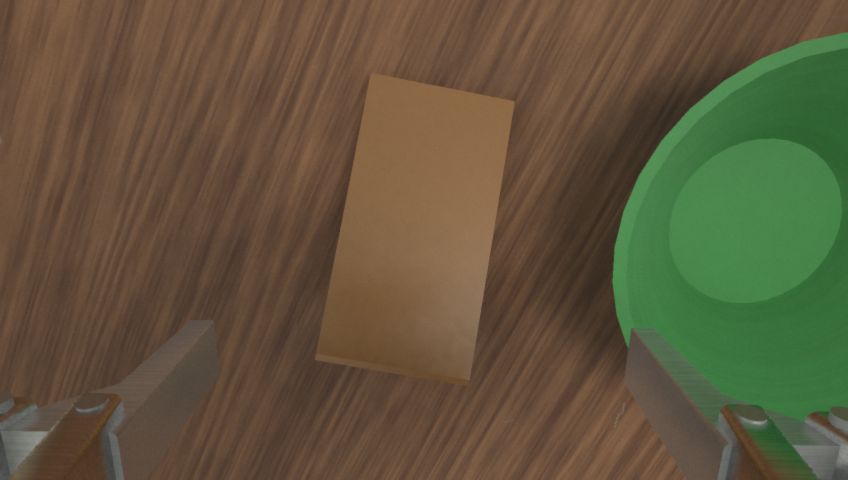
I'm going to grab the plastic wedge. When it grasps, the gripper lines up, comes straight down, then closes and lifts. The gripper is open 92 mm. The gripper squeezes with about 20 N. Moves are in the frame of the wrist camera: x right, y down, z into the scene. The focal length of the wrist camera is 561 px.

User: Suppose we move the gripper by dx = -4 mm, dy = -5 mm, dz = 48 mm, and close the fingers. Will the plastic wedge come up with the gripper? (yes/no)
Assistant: yes

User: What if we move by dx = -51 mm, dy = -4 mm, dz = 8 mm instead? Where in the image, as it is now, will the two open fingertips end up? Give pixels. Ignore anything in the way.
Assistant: (15, 325) and (401, 332)

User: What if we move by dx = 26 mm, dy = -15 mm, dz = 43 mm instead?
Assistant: (356, 269) and (663, 275)
